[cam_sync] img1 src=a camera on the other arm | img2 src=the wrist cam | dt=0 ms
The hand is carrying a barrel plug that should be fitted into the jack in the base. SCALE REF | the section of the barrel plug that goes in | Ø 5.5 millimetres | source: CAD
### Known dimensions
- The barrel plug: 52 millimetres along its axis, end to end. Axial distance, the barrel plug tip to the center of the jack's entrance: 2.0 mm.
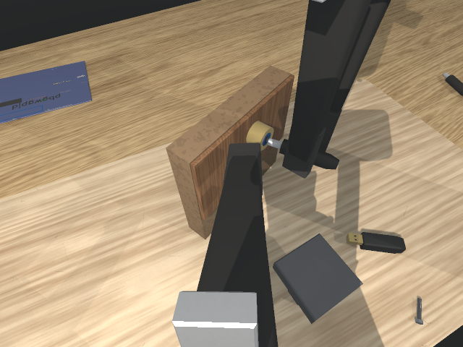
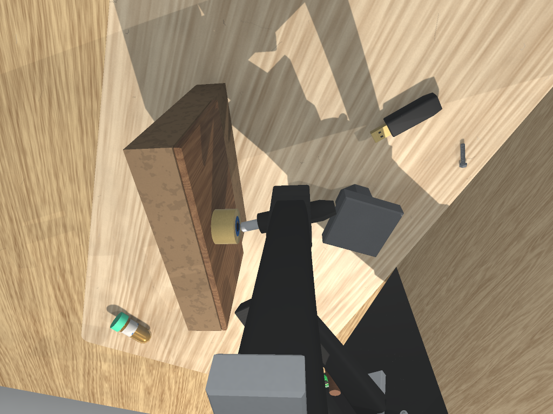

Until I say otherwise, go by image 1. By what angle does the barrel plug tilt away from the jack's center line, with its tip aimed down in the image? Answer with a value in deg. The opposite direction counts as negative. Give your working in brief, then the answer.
Tip at [268, 141]
50 mm back along its center line: [334, 163]
If it were straight, that would be at [329, 173]
The difference has a component of 11.4 px up in the image
At about 1.47 px/mm, that's 11.4 / 1.47 = 7.8 mm
Its back end leans asin(7.8 / 50) = 9° that way, so its tip points down in the image
So: 9
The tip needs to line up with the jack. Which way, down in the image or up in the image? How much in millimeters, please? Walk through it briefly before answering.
Tip at [268, 141], jack at [266, 139]
Gap along the axis ≈ 2.0 mm
Pushed straight in, it lands at [265, 140]
Its miss has a component of 1.1 px down in the image
Scale that way ≈ 1.34 px/mm
Offset = 1.1 / 1.34 = 0.8 mm
So: up, 0.8 mm
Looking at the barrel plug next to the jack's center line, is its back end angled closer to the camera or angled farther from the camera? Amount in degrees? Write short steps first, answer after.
If it were straight, the barrel plug would be seen about 71° from end-on
It's seen about 80° from end-on
Its back end leans 80 - 71 = 9° farther from the camera, so its tip points closer to the camera
So: farther, 9°
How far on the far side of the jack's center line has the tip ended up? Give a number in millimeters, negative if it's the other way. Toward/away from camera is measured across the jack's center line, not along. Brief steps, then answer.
Image 1: tip at [268, 141], jack at [266, 139]
Image 2: tip at [241, 227], jack at [237, 226]
Let g be the gap along the axis, d the offset away from image 1's camera, and s the offset downward in image 1
s ≈ 0.8 mm
In image 1 it looks 1.7 mm out along the axis: 0.94 g + 0.34 d = 1.7
In image 2 it looks 0.8 mm across the axis (down is positive): -0.98 d + 0.21 s = 0.8
Solving: g = 2.0 mm, d = -0.6 mm
So: -0.6
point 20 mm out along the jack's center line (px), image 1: [289, 151]
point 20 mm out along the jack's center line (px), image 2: [273, 225]
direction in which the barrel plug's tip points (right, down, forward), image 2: [-0.96, 0.21, 0.20]
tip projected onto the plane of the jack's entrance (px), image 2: [237, 227]
